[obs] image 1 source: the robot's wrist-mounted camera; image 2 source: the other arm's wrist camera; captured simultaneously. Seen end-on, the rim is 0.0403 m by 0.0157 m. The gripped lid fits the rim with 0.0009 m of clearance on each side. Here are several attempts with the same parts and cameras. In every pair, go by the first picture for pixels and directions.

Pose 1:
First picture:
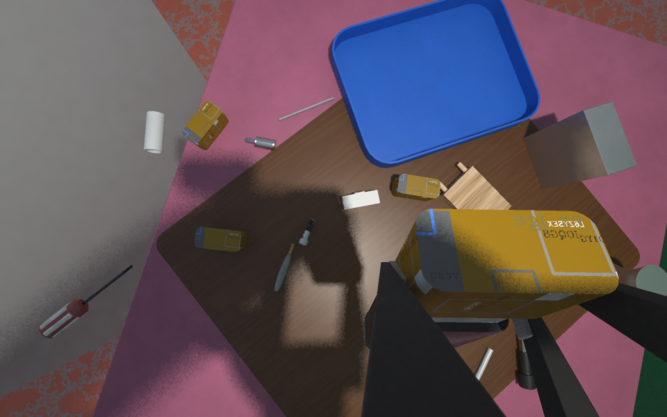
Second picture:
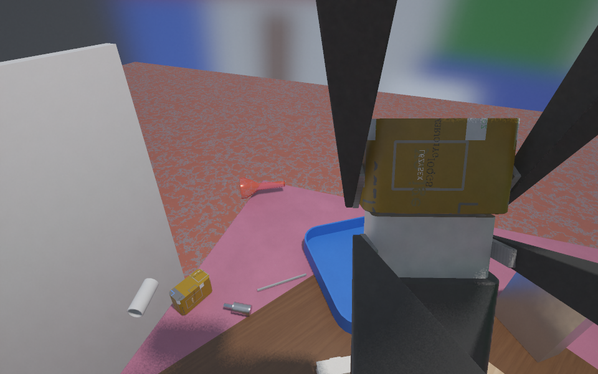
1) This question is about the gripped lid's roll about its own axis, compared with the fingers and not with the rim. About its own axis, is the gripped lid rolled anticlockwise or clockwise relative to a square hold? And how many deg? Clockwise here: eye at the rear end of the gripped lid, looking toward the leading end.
0°

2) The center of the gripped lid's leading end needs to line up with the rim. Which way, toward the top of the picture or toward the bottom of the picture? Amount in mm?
0 mm

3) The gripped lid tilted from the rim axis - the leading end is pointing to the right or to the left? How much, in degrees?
0°
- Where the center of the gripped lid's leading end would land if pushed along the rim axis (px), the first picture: [465, 285]

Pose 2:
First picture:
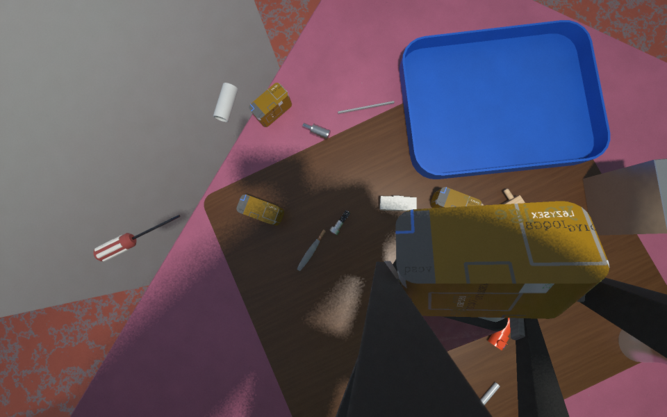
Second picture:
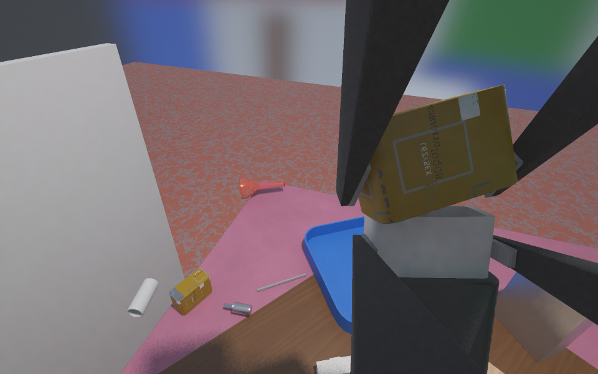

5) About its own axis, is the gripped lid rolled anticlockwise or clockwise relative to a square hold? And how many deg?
Clockwise, 5°

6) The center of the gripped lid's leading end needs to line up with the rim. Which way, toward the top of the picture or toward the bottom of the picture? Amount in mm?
Up, 6 mm

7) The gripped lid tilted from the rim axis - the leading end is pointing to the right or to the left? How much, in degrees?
Right, 15°
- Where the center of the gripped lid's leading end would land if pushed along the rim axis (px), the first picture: [468, 288]
